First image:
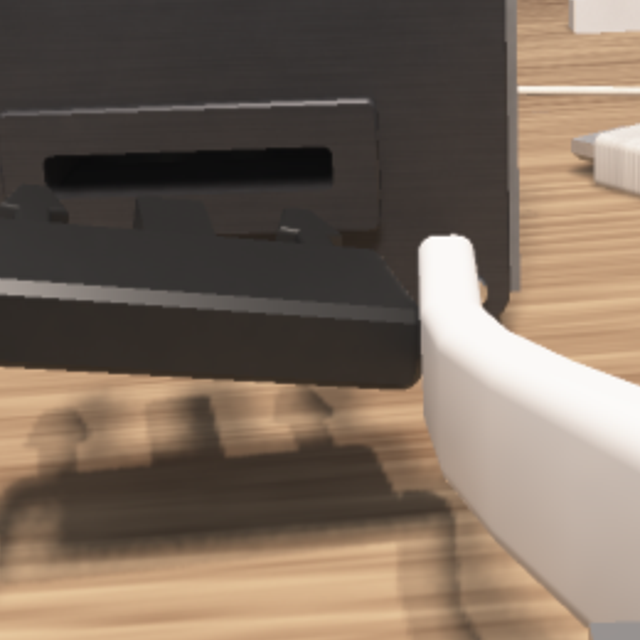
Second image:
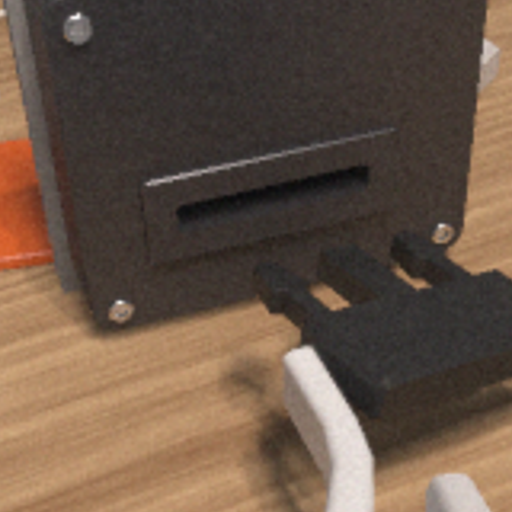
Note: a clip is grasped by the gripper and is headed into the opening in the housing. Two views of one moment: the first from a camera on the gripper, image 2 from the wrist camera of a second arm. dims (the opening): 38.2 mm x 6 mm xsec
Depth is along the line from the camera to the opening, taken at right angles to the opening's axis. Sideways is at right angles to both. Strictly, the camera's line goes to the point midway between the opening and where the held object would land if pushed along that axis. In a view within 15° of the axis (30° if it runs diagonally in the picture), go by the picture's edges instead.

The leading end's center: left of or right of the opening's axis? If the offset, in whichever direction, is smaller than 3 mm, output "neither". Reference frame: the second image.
neither
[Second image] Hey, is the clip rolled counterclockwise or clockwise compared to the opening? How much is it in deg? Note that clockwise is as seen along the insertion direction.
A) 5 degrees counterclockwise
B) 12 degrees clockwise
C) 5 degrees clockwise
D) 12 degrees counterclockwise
B
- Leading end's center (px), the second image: (333, 258)
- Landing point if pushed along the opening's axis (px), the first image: (199, 161)
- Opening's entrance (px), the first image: (187, 173)
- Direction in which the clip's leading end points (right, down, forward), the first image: [-0.20, -0.25, 0.95]
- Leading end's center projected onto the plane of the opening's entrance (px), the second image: (283, 189)
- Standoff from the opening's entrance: 24.7 mm
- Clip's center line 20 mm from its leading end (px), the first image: (183, 276)
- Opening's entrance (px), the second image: (274, 198)
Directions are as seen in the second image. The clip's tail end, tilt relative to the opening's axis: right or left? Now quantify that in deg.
13 degrees right
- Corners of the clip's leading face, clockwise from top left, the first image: (17, 183), (313, 209), (307, 250), (13, 225)
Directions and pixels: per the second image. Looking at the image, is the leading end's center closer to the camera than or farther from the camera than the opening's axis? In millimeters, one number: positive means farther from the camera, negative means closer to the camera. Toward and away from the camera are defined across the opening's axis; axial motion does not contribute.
-0.6
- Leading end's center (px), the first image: (166, 217)
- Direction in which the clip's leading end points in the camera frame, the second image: [-0.52, -0.55, 0.65]
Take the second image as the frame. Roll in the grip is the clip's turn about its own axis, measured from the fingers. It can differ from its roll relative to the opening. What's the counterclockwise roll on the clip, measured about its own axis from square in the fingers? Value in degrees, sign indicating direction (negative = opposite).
-12
